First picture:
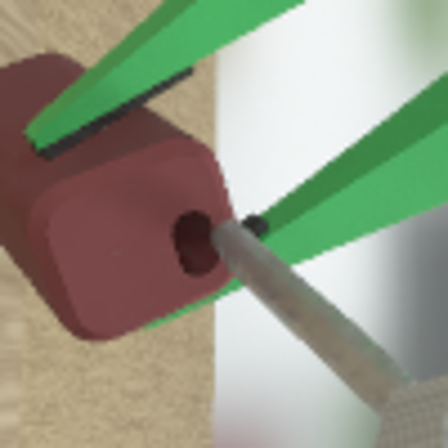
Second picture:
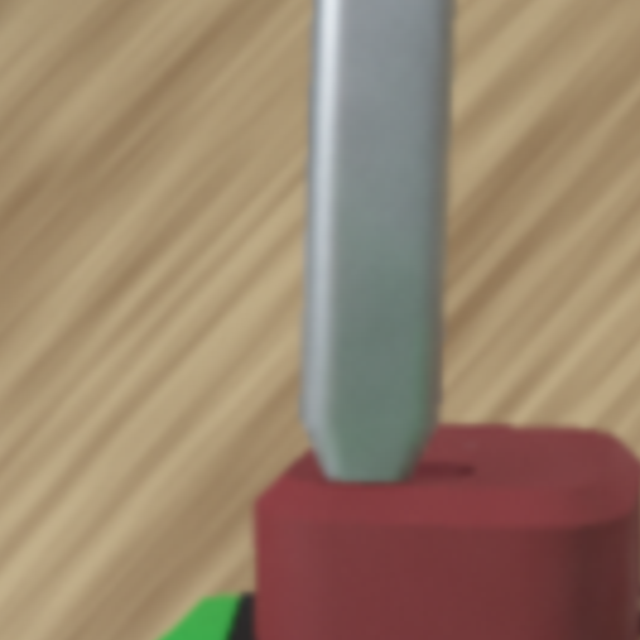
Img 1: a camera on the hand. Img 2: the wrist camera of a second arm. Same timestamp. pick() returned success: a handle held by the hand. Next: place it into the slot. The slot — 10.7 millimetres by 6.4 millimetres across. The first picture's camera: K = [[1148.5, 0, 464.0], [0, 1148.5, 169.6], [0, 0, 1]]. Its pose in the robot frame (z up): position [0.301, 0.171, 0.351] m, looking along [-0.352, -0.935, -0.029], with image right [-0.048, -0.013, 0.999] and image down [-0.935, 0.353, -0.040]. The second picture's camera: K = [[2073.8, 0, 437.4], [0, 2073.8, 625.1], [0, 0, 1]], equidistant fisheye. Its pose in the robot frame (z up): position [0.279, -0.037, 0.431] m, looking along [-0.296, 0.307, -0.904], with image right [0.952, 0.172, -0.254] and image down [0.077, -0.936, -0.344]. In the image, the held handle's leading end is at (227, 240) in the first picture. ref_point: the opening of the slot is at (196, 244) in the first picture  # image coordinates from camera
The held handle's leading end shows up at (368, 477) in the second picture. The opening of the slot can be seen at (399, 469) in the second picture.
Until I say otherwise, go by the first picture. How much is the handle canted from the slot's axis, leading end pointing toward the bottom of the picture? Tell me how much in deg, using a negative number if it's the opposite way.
1

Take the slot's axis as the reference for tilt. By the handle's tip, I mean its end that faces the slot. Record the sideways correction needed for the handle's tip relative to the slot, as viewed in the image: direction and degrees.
Left, 4°

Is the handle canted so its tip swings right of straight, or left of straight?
Right

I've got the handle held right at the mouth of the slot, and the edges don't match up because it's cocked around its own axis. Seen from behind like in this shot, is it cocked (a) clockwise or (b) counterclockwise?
b

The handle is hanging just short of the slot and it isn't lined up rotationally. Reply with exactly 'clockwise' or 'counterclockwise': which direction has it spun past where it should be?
counterclockwise

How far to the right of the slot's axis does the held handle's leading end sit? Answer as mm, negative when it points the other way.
5

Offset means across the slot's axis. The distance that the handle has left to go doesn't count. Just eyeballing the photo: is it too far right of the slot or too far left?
It's too far right.

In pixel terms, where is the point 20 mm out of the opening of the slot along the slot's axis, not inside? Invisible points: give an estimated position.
(252, 291)

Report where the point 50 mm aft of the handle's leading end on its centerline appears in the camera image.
(373, 376)

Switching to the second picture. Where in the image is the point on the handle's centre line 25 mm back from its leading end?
(380, 102)

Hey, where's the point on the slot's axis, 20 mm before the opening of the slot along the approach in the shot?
(397, 179)

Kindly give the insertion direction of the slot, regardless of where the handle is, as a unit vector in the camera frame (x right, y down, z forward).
[0.00, 0.96, 0.26]

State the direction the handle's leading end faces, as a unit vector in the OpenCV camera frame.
[-0.04, 0.98, 0.21]

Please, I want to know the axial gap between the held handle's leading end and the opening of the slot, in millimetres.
0 mm

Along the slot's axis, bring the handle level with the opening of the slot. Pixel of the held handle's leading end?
(368, 482)

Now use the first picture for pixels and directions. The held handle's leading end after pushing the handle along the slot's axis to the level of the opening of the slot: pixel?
(226, 239)

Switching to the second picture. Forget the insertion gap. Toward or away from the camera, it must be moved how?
Away from the camera

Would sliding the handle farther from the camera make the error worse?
No

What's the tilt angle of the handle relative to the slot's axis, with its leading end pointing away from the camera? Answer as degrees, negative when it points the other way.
-3

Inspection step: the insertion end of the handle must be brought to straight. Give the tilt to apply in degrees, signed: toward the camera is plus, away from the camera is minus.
-3°
